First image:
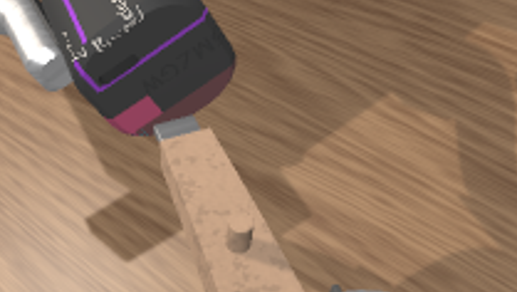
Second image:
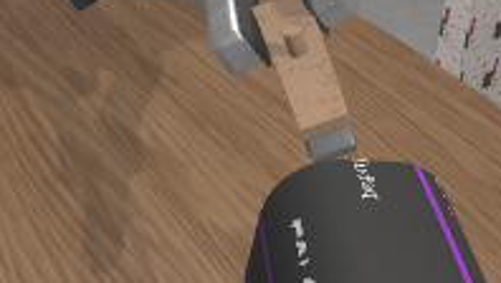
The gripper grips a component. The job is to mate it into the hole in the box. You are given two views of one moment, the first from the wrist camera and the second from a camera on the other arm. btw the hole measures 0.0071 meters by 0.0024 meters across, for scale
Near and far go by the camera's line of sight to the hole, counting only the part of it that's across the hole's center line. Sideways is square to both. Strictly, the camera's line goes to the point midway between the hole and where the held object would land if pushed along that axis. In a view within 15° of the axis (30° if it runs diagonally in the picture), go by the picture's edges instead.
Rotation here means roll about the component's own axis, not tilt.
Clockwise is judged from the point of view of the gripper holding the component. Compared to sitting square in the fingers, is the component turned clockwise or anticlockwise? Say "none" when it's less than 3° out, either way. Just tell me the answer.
Anticlockwise
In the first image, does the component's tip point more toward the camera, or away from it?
Away
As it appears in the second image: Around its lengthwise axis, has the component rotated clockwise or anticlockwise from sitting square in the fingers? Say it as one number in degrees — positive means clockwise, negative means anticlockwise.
12
